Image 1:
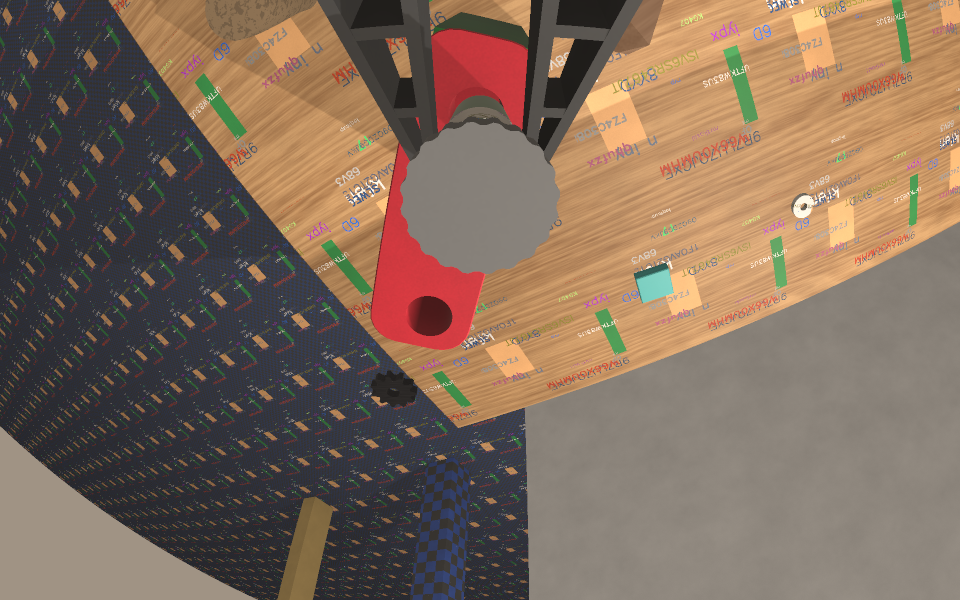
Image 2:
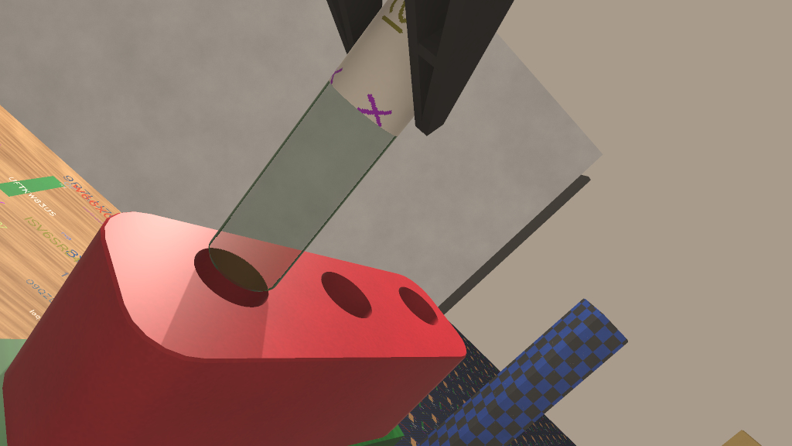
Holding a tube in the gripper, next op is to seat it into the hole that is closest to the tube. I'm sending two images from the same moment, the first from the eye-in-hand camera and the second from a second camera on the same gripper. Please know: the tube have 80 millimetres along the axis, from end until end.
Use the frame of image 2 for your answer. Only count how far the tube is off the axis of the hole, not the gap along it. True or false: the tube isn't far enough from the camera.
False
